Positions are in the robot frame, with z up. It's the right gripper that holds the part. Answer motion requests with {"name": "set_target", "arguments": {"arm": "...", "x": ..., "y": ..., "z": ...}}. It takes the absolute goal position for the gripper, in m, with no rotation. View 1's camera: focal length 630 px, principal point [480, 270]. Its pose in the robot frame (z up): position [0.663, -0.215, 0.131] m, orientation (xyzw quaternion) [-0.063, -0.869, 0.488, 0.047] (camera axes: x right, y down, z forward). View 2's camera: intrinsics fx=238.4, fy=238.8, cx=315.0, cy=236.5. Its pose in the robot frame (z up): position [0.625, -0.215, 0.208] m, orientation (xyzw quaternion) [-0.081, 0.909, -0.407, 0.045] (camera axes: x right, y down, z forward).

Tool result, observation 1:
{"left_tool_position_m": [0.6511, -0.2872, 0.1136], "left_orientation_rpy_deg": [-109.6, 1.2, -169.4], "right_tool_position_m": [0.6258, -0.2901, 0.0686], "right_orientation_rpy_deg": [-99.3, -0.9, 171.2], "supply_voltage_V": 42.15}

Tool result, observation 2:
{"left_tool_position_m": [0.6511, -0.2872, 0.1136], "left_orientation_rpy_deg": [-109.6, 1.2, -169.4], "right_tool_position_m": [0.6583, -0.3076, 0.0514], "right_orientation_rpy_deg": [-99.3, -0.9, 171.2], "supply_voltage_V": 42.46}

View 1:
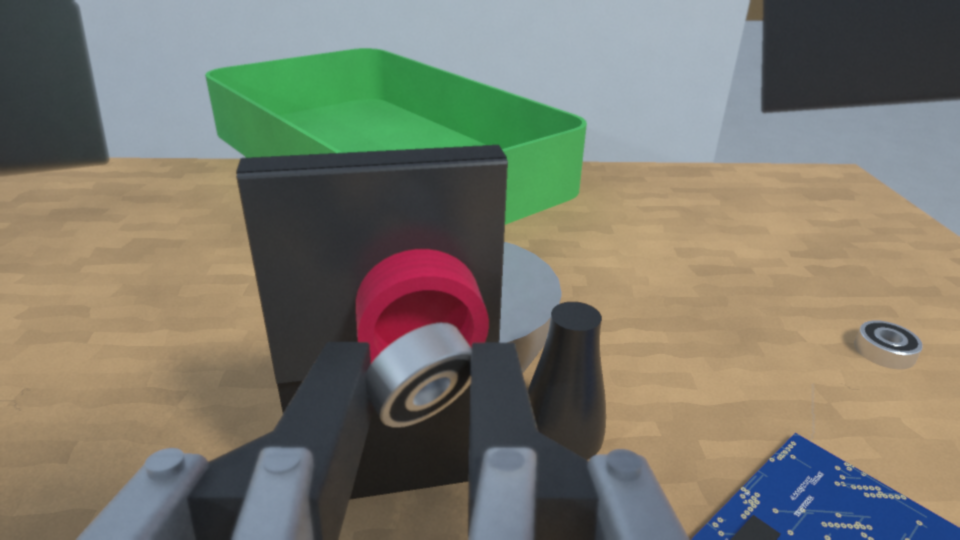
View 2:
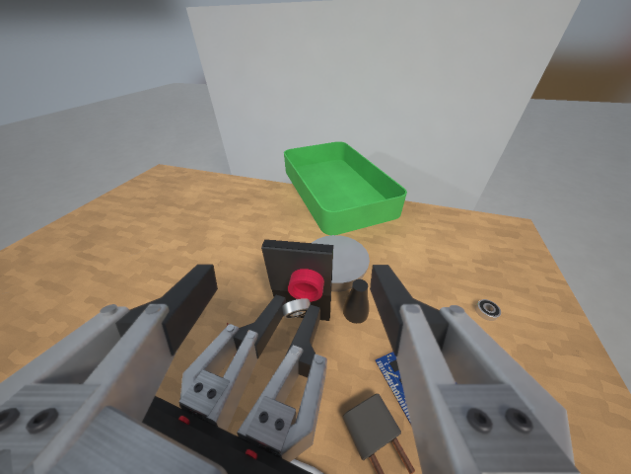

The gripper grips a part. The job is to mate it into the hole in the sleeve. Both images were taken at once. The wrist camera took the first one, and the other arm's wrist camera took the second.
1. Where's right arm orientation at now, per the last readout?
[-99.3, -0.9, 171.2]

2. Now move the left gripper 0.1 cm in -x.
{"name": "set_target", "arguments": {"arm": "left", "x": 0.6501, "y": -0.2872, "z": 0.1136}}
